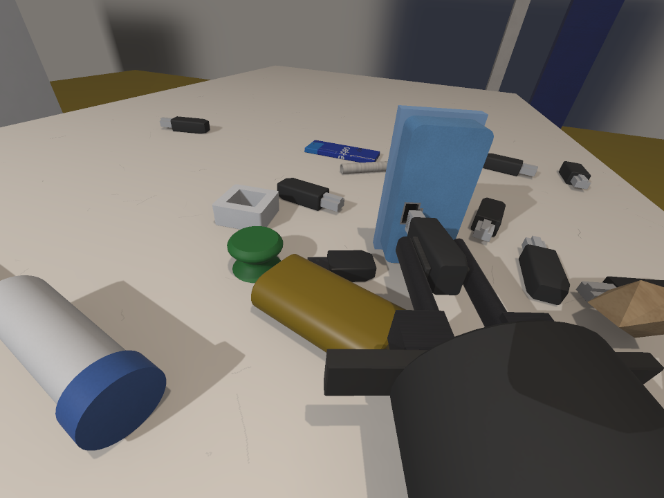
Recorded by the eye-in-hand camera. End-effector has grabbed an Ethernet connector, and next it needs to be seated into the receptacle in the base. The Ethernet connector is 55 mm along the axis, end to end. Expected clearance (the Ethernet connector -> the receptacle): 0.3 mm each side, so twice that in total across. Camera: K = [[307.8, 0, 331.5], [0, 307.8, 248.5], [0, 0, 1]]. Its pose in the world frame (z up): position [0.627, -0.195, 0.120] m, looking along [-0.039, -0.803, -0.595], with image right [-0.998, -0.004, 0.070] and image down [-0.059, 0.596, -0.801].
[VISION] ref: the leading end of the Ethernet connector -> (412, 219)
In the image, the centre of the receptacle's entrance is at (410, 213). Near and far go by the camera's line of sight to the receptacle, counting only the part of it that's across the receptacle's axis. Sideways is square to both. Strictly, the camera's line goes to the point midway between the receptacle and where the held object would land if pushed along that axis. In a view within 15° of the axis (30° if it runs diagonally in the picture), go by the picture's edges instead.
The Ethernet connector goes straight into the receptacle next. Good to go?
Not yet. Tilt the Ethernet connector's back end 3 deg to the left and 4 deg away from the viewer, pivoting on its leading end. Move the Ethernet connector 2.1 mm toward the viewer. Then push it straight in.
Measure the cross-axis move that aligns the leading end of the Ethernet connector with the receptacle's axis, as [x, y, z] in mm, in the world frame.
[1.0, 0.0, 1.8]
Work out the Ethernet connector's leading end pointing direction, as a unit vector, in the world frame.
[0.05, -0.99, -0.09]
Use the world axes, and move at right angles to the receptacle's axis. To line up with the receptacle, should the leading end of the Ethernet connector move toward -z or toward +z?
+z
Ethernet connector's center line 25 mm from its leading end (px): (426, 243)
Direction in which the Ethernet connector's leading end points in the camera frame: [-0.05, -0.52, 0.85]
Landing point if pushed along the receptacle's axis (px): (411, 216)
